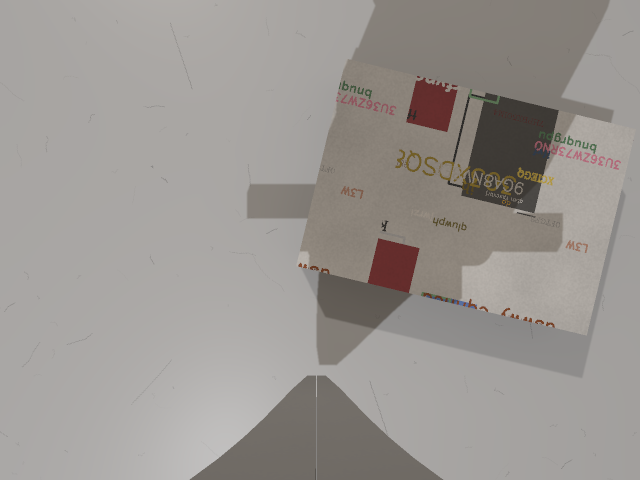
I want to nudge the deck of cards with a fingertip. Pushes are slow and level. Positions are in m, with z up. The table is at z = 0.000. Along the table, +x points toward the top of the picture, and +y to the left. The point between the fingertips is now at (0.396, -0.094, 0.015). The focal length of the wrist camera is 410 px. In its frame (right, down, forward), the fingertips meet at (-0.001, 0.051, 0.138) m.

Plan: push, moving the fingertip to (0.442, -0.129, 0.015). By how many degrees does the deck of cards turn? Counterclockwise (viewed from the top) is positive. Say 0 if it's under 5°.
0

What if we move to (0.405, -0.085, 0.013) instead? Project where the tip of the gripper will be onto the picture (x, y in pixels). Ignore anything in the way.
(291, 359)
